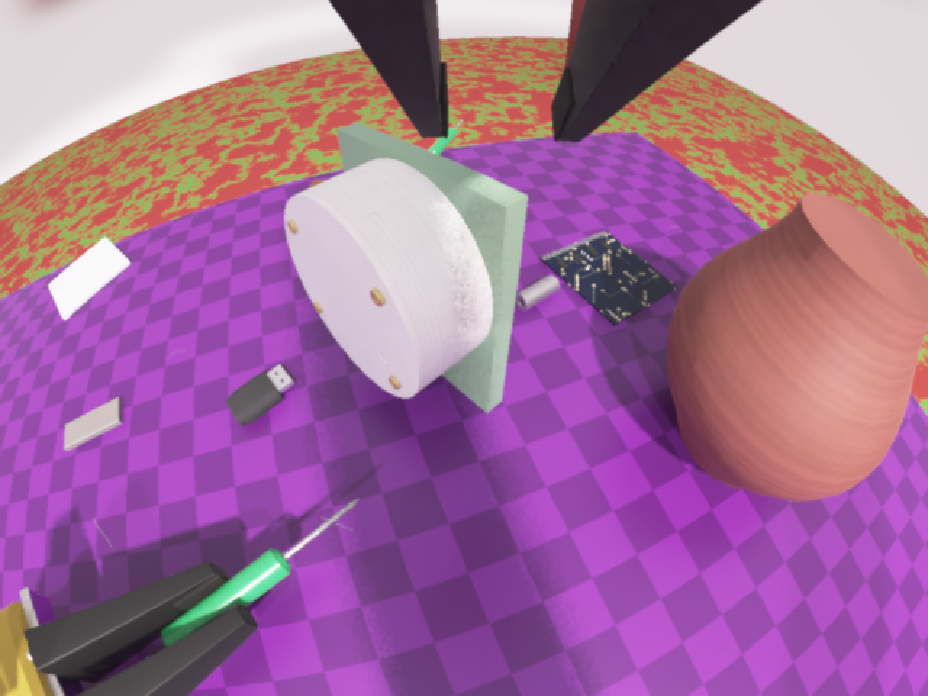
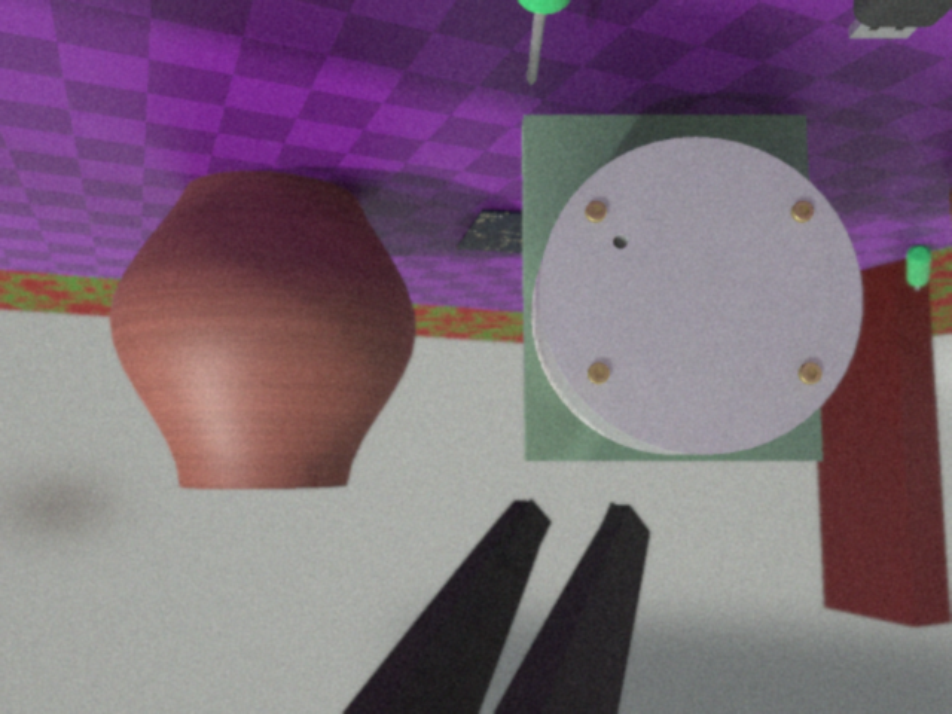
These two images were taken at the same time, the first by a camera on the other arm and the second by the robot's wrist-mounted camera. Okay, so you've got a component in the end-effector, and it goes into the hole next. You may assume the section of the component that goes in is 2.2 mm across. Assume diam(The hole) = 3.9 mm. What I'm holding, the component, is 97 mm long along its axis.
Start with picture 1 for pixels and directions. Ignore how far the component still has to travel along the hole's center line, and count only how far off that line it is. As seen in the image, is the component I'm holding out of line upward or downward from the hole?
downward
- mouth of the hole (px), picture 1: (382, 357)
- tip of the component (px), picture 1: (359, 498)
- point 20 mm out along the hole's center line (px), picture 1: (338, 389)
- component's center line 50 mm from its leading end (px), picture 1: (255, 579)
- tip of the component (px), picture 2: (530, 84)
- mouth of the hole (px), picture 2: (620, 241)
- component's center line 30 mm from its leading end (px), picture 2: (540, 9)
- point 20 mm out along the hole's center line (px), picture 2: (634, 219)
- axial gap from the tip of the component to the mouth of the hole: 37.7 mm
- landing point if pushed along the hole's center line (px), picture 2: (522, 149)
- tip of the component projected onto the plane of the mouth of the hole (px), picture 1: (434, 437)
